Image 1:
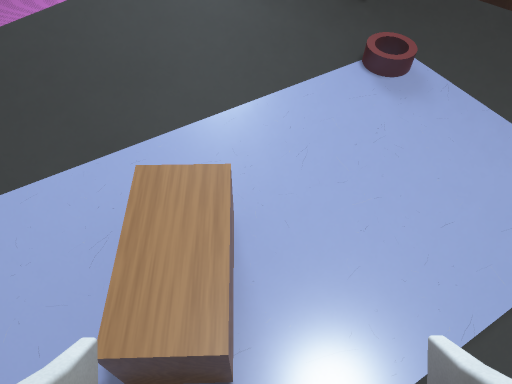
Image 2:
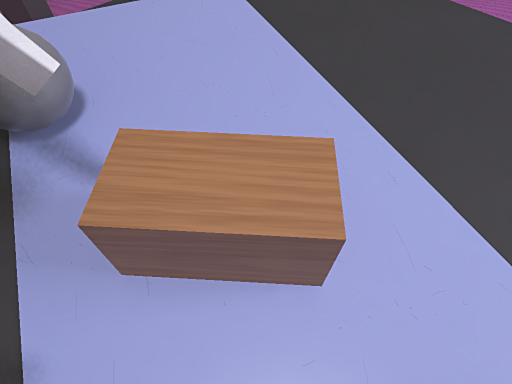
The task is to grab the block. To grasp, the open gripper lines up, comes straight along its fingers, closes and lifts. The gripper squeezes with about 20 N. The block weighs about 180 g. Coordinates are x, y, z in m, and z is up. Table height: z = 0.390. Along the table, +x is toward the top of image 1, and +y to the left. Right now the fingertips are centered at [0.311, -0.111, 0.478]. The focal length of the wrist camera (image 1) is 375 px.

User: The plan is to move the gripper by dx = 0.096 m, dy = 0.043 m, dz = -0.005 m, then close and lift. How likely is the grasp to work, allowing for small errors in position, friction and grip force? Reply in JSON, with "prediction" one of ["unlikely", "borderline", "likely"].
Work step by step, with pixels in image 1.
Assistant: Open fingertips: [63, 152] and [279, 152]
Their height above the table: 0.083 m
Way in: clear.
Between the pads: nothing. They close 0.032 m short of it.
Answer: {"prediction": "unlikely"}
